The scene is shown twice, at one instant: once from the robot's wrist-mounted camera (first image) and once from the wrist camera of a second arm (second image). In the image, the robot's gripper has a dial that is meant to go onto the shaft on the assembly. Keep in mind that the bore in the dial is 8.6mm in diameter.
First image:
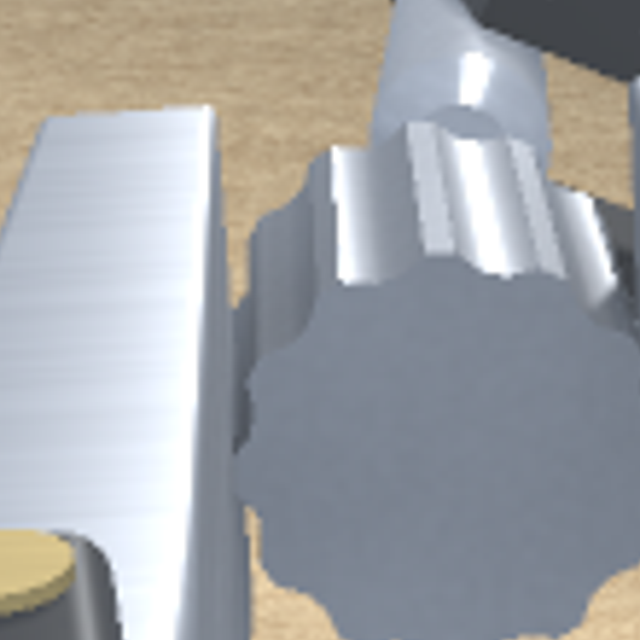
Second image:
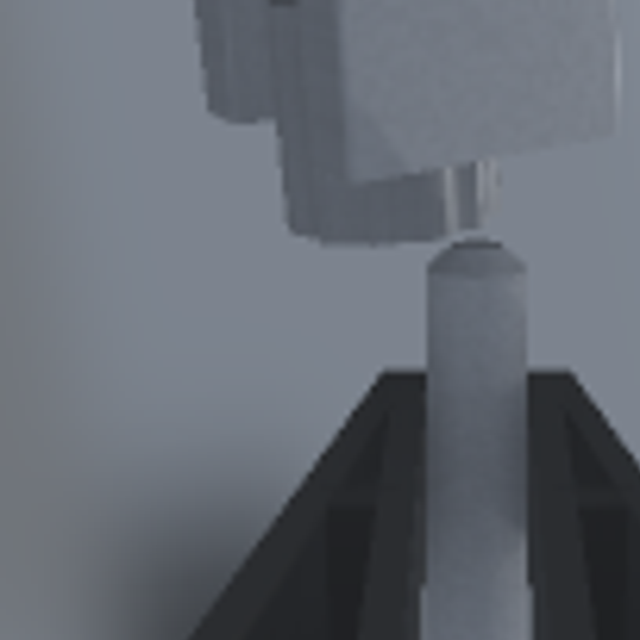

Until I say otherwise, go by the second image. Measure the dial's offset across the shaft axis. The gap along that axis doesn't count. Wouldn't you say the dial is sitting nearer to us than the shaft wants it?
Yes
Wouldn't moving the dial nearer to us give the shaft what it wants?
No
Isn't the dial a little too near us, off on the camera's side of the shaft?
Yes
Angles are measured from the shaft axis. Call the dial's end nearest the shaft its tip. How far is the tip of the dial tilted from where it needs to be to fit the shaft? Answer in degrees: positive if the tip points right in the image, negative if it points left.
+4°
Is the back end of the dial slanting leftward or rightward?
It slants leftward.
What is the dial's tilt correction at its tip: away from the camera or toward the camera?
The tip needs 6° toward the camera.
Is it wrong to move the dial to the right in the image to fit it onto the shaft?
No
